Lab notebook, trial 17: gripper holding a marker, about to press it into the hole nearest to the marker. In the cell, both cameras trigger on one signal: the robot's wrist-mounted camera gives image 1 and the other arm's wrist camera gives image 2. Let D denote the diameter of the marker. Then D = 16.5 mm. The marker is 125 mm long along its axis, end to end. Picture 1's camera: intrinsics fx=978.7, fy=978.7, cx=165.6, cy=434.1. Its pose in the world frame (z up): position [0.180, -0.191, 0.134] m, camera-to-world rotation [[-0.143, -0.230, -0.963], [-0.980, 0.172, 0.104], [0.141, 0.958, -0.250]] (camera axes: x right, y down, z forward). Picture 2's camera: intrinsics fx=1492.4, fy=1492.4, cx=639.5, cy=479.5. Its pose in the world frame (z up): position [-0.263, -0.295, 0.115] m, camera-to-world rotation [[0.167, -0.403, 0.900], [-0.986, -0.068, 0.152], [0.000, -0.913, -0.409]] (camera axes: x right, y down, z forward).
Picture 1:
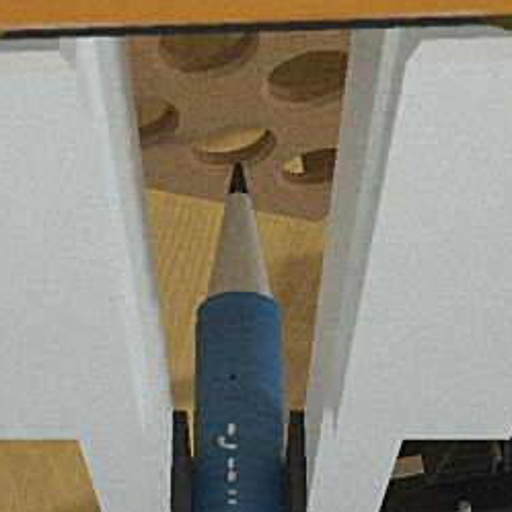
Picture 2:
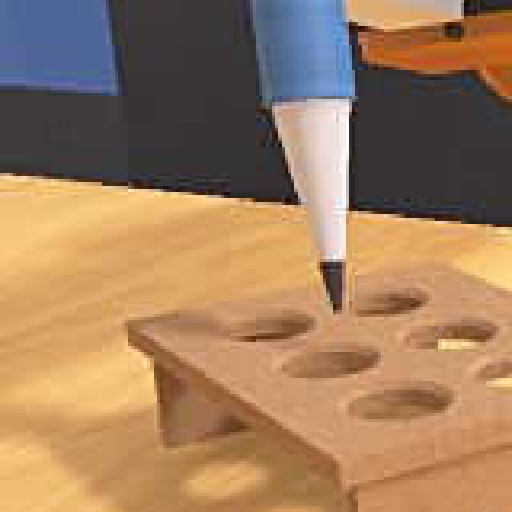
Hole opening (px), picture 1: [231, 149]
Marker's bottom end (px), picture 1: [238, 165]
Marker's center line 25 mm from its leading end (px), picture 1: [238, 260]
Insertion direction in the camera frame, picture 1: [-0.14, -0.96, 0.25]
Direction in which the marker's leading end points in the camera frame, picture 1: [0.03, -0.89, 0.45]
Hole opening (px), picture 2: [326, 360]
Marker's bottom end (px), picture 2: [337, 312]
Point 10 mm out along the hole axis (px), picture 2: [321, 308]
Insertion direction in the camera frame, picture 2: [0.00, 0.91, 0.41]
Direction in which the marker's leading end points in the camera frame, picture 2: [0.10, 0.98, 0.16]
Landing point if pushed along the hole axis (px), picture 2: [341, 349]
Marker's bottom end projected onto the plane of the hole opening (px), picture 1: [232, 134]
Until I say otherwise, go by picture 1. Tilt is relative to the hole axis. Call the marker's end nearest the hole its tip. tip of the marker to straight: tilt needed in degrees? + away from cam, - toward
-14°
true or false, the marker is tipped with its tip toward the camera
false
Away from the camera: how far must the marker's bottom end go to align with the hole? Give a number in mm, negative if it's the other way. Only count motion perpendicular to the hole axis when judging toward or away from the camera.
6.1
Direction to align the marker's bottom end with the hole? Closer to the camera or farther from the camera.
Farther
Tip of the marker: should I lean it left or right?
Left.
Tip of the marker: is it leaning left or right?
Right.
